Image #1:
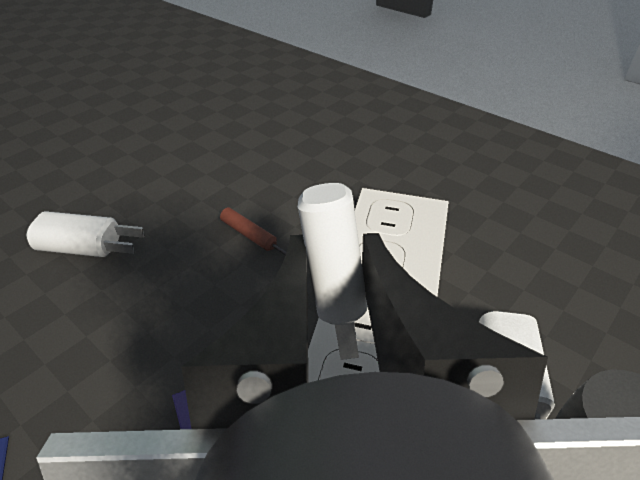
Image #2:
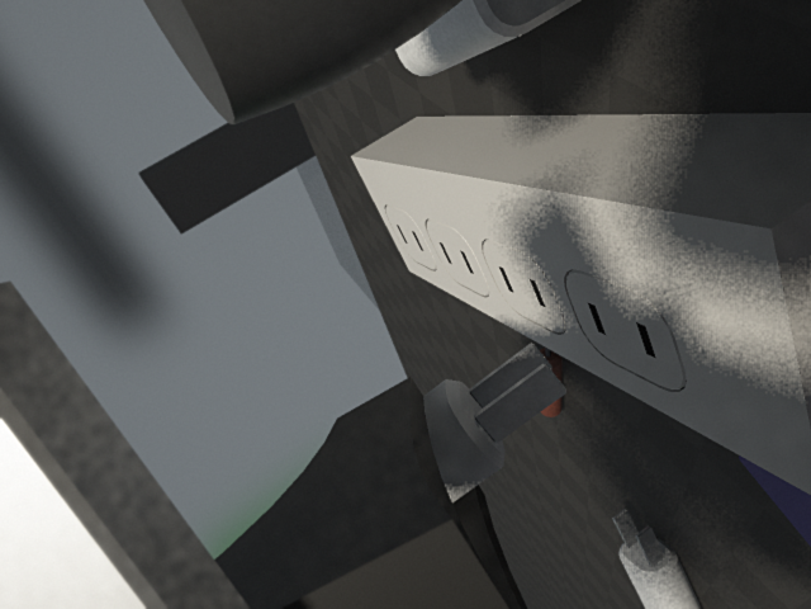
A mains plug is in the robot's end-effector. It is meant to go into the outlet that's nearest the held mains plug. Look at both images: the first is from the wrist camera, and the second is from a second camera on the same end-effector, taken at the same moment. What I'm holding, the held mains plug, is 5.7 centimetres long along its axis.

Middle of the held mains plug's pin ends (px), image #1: (348, 347)
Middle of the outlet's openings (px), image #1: (349, 381)
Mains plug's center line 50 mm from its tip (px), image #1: (327, 215)
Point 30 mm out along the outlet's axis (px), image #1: (352, 330)
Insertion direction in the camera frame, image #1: [0.01, 0.73, 0.69]
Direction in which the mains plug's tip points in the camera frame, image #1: [0.16, 0.90, 0.41]
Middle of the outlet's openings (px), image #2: (620, 329)
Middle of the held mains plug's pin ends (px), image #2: (549, 365)
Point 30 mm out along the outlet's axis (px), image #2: (485, 425)
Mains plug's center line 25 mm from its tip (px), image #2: (442, 443)
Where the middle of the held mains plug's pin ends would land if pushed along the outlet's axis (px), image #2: (601, 327)
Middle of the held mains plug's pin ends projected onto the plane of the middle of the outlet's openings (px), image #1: (347, 367)
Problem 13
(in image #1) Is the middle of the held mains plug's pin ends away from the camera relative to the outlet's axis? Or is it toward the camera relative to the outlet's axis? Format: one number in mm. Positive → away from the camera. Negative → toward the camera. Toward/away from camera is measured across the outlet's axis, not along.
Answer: 6
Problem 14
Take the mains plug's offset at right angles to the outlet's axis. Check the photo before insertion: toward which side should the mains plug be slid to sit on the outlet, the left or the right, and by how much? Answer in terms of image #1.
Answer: The right, 1 mm
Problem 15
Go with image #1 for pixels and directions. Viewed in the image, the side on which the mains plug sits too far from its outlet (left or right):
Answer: Left
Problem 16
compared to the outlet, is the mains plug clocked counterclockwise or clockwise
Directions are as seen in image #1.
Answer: counterclockwise
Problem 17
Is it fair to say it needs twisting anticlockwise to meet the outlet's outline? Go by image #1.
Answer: No
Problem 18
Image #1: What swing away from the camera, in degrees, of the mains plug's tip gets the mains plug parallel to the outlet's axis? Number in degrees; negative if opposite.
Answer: 18
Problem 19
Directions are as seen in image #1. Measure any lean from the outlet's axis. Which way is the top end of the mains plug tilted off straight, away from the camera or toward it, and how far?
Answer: Away from the camera, 18 degrees
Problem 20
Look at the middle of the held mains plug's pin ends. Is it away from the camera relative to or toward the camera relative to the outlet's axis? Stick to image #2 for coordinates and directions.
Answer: Away
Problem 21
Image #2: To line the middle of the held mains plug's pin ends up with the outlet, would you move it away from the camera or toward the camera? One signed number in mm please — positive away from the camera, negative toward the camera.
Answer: -6
